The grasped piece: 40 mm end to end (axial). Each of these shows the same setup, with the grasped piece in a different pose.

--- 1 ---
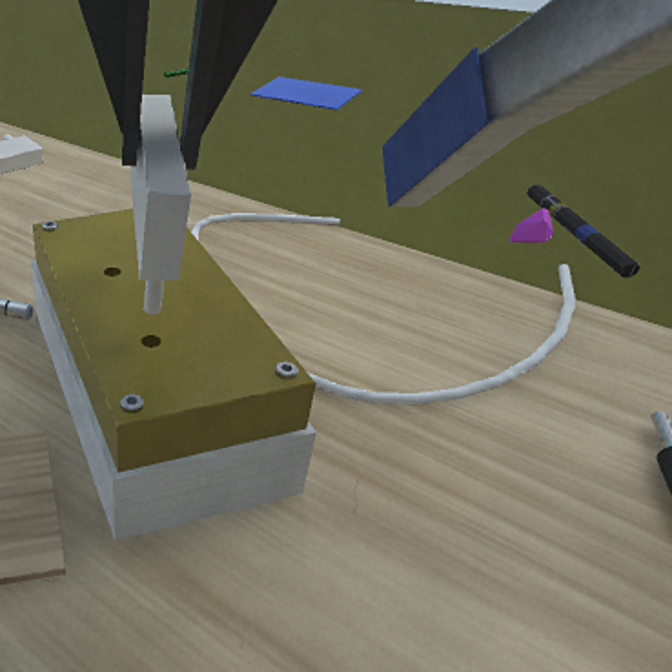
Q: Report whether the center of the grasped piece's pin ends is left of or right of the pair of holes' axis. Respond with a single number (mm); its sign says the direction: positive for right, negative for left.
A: 5

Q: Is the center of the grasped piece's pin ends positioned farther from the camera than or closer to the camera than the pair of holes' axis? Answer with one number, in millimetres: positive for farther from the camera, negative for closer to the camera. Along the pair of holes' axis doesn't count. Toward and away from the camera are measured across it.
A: 1

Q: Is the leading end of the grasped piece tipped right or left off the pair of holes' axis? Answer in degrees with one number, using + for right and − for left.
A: -4

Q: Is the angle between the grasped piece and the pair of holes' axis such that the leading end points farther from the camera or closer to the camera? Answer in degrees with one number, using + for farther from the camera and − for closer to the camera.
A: 7

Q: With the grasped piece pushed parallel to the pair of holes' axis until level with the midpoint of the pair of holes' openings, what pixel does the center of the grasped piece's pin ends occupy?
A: (146, 301)

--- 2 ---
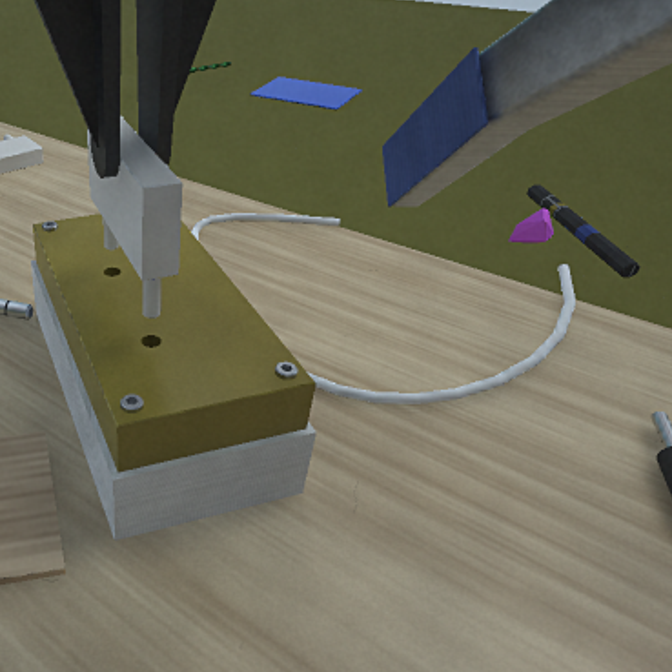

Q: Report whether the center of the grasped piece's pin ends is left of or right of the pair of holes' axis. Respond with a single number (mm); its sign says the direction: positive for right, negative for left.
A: 0

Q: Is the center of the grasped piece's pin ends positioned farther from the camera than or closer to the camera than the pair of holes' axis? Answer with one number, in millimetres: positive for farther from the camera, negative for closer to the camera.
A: 0

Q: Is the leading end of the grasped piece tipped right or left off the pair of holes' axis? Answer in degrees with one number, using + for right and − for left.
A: 0

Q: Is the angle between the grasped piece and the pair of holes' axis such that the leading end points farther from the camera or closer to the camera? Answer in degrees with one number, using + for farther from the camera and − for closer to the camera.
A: 0

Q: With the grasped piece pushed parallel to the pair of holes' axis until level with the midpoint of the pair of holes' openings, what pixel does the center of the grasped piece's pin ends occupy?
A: (130, 303)

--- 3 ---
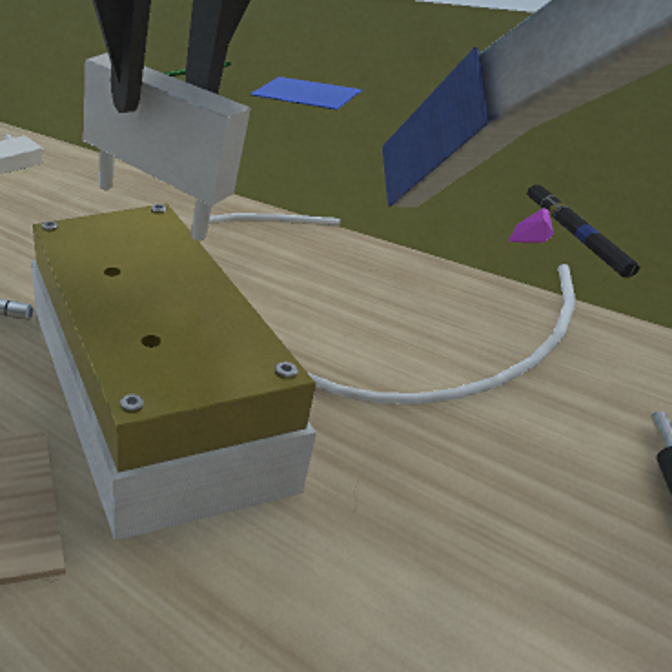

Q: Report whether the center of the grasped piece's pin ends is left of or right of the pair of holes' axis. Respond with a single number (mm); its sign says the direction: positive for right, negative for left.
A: 6

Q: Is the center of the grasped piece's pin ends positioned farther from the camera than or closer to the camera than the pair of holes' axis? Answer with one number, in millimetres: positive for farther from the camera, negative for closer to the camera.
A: 21

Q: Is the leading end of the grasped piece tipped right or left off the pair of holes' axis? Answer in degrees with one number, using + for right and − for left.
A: -4

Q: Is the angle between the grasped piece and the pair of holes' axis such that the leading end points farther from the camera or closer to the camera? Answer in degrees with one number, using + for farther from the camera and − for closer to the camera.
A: 5

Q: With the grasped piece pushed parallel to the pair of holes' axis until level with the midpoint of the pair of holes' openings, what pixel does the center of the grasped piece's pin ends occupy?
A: (148, 266)

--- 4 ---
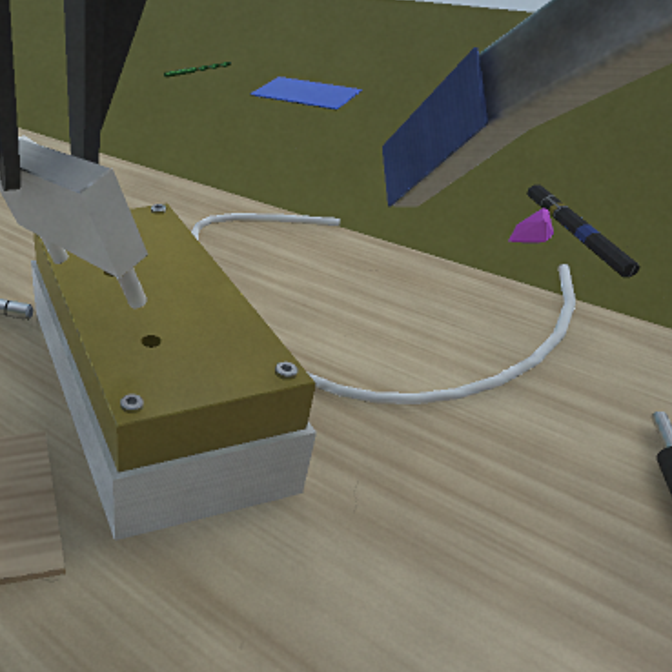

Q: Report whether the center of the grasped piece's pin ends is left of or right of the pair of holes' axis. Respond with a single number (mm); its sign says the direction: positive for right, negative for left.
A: -9

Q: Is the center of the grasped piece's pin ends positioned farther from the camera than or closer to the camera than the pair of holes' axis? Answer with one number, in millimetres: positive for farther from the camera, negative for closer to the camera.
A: -6

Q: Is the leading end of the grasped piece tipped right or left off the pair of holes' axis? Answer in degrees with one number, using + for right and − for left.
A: 19

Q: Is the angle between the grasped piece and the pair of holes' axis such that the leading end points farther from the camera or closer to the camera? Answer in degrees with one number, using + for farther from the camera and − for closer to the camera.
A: 6

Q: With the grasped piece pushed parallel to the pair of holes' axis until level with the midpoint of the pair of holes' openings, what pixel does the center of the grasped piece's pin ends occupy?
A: (98, 316)

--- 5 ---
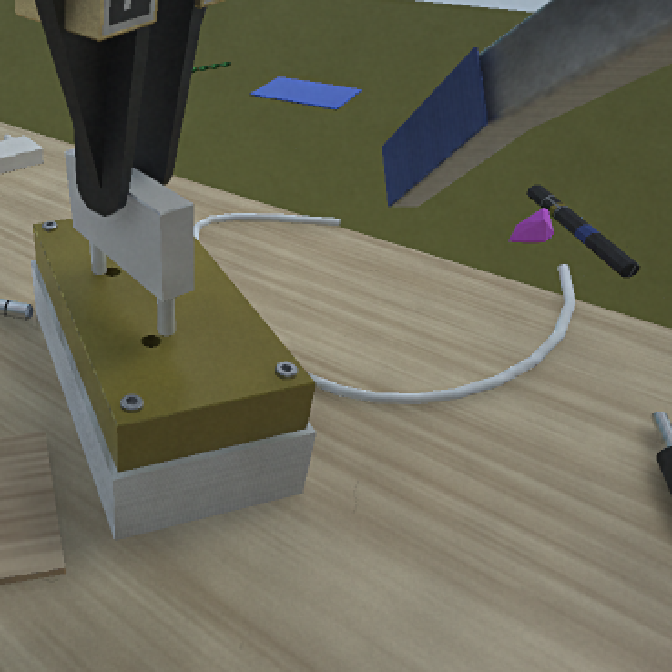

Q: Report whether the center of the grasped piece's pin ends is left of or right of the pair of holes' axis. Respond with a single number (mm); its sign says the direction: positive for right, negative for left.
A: 0

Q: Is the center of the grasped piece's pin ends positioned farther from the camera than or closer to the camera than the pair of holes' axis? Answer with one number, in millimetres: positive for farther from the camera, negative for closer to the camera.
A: 0

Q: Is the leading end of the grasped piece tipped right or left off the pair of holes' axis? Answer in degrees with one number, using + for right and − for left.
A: 3

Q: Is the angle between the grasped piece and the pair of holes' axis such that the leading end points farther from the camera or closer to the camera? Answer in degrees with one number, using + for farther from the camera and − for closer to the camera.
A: 0

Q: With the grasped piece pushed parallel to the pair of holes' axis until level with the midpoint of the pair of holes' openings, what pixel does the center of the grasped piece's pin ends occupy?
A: (131, 304)

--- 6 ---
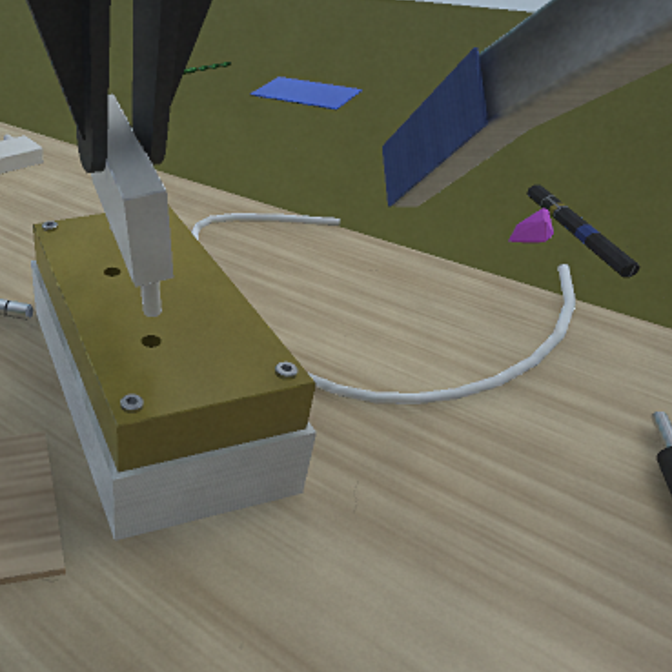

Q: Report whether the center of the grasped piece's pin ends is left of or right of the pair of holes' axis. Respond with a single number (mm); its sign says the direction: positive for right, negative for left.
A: 1

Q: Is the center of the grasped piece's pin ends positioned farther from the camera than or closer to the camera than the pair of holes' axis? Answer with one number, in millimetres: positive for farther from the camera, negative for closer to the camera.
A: -3

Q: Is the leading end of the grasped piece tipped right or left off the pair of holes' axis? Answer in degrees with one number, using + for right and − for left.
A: 6

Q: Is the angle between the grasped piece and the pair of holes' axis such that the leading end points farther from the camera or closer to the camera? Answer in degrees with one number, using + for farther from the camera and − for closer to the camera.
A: 8

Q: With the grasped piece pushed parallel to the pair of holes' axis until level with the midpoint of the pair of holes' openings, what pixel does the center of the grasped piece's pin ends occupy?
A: (134, 310)

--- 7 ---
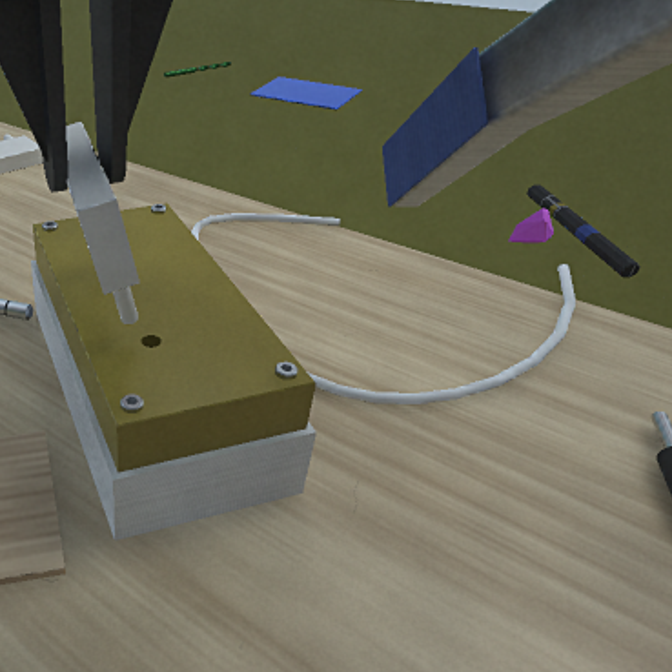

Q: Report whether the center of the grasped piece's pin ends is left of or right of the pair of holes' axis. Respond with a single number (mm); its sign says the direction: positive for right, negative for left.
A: -4

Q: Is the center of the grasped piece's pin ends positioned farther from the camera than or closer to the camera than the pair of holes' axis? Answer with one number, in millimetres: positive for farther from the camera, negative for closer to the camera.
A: 1

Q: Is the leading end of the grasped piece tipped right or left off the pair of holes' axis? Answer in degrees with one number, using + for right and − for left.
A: 13

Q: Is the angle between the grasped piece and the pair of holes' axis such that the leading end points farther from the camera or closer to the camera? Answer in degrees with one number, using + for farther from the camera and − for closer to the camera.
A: 4

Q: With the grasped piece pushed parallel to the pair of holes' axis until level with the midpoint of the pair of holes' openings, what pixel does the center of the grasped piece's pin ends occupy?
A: (116, 301)

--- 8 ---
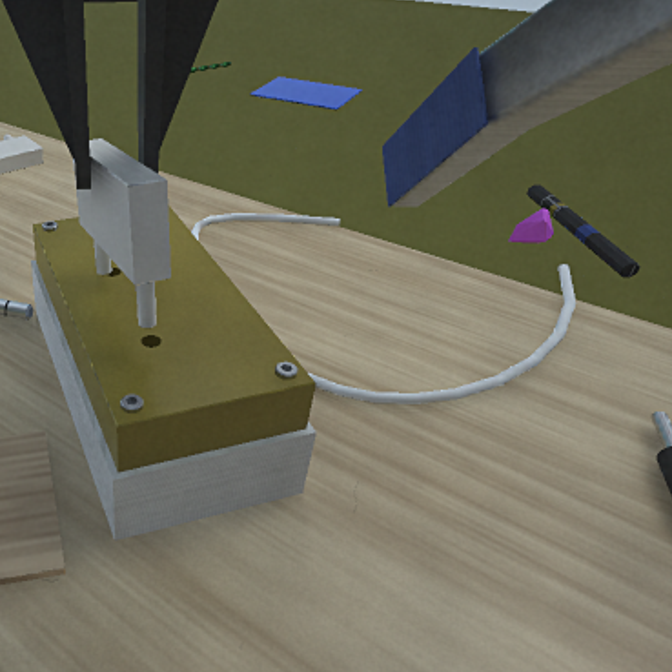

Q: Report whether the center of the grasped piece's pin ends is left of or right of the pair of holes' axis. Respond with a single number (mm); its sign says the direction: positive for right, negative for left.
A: -2

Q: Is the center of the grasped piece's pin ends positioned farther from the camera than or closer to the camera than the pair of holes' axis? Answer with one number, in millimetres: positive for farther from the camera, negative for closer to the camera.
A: -5

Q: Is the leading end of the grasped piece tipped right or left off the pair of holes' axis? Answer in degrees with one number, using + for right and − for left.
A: 3

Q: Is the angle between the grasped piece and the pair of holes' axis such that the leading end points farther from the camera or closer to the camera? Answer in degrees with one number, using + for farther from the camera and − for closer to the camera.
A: -8

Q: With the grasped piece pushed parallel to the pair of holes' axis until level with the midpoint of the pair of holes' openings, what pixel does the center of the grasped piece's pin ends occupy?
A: (124, 312)
